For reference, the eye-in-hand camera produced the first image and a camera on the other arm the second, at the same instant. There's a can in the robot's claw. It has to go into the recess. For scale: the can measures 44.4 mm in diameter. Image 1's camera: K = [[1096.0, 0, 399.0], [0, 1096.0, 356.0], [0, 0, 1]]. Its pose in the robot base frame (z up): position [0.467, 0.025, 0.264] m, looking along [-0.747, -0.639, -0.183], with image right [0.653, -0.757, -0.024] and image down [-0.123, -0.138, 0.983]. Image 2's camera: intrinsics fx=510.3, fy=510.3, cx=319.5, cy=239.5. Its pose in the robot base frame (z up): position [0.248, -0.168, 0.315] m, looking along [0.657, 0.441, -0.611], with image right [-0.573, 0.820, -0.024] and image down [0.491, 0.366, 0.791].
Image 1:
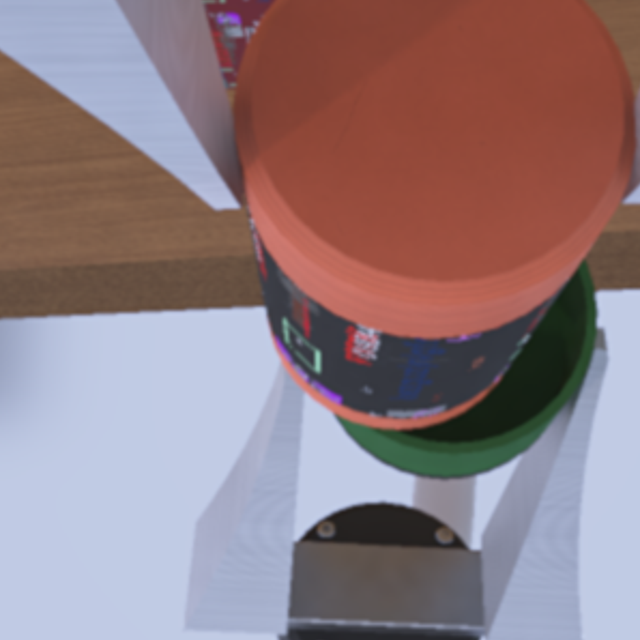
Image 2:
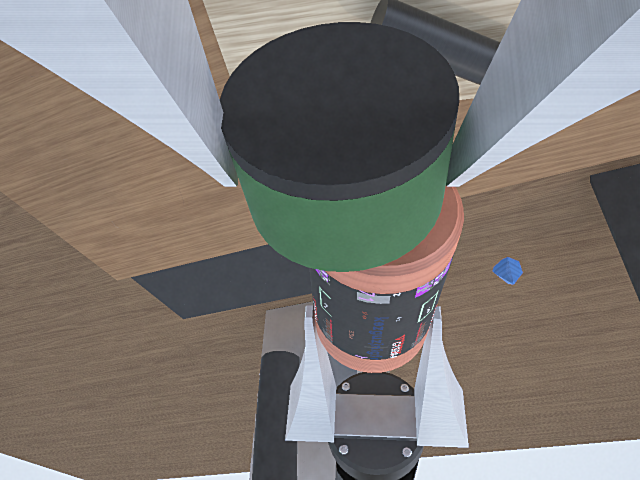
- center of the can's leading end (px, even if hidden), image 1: [395, 305]
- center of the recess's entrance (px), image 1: [452, 309]
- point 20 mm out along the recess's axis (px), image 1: [459, 274]
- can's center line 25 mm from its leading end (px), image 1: [405, 257]
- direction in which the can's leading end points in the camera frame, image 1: [-0.07, 0.24, 0.97]
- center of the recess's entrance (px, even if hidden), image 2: [344, 188]
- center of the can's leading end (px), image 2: [383, 203]
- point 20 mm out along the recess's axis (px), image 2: [348, 231]
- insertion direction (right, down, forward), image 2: [-0.10, -0.56, -0.82]
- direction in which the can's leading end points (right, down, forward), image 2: [-0.04, -0.56, -0.83]
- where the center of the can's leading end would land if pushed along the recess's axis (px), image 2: [383, 190]
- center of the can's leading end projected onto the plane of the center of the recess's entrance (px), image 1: [394, 314]
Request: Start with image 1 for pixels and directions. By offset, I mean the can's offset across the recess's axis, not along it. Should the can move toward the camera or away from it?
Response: away
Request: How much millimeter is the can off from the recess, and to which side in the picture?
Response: 10 mm to the left
